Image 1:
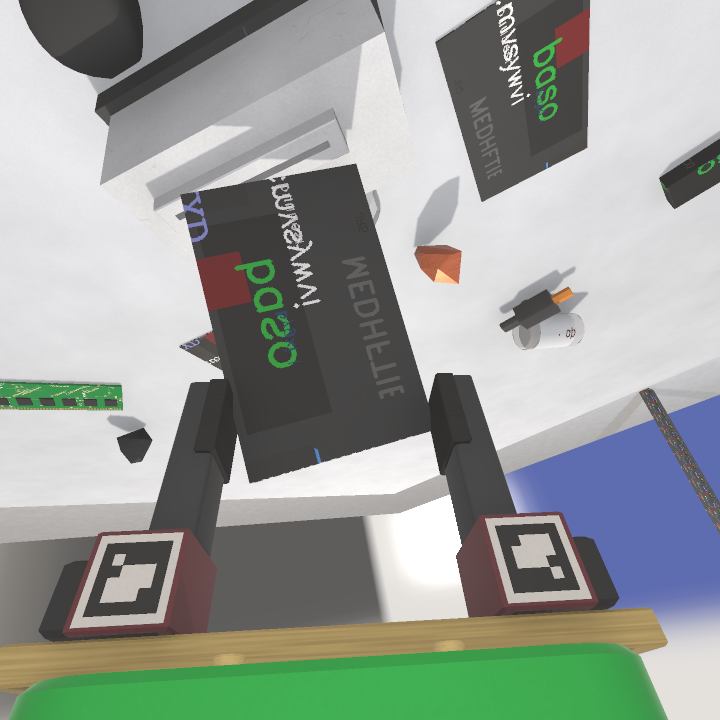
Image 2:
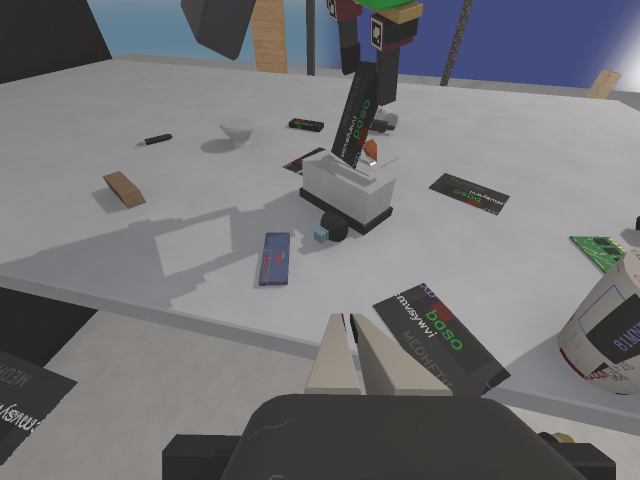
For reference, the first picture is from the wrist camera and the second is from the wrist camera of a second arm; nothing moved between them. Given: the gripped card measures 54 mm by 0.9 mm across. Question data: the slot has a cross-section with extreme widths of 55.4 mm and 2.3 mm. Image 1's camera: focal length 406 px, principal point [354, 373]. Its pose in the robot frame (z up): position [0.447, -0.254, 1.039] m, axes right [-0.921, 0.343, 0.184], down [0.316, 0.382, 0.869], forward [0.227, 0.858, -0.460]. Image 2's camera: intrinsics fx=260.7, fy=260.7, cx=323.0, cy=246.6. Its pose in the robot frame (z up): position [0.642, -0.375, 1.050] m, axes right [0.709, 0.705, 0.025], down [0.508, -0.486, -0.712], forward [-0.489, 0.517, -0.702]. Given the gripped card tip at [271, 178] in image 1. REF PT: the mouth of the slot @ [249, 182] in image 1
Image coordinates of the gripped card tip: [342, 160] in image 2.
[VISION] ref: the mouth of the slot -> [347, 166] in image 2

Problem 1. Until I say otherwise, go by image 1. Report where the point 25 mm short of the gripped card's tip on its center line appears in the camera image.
[291, 254]
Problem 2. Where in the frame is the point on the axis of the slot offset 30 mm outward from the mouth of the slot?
[256, 252]
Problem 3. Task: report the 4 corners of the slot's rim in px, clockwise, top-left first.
[175, 215], [327, 140], [330, 147], [180, 220]
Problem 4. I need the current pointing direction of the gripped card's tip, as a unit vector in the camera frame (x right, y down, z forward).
[-0.27, -0.96, 0.12]
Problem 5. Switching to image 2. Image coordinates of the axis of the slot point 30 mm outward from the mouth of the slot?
[350, 136]
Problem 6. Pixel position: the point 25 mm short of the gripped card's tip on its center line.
[350, 134]
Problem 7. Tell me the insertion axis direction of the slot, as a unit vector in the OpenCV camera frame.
[-0.02, 0.71, 0.70]
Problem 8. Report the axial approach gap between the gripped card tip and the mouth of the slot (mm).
4.0
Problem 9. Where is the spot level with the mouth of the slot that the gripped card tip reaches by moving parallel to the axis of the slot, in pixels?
[341, 163]
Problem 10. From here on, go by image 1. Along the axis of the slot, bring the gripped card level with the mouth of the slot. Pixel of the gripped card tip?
[270, 170]
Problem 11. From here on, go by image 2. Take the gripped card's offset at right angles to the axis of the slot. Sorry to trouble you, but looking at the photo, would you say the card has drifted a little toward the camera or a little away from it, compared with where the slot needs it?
away
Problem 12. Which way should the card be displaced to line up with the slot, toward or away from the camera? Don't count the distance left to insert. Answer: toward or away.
toward
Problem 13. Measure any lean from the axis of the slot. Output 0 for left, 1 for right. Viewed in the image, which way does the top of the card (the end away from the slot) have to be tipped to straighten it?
0
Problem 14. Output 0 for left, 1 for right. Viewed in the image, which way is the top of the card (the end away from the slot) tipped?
1
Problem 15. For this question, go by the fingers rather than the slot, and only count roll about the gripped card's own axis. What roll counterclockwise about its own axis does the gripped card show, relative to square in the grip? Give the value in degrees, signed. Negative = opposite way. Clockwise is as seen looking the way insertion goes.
-4
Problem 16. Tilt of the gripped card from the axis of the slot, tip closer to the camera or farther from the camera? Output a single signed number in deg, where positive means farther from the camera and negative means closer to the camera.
-15
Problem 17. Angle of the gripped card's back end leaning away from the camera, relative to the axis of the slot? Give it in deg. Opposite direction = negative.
15
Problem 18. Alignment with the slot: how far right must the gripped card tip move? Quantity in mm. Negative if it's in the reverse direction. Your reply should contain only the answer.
6.4
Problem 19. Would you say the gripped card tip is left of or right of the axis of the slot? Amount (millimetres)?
6.4 mm left
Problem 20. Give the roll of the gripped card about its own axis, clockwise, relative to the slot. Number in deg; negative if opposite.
23
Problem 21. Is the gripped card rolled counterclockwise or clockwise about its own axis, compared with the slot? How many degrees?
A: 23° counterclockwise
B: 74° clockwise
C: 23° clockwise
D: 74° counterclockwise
C
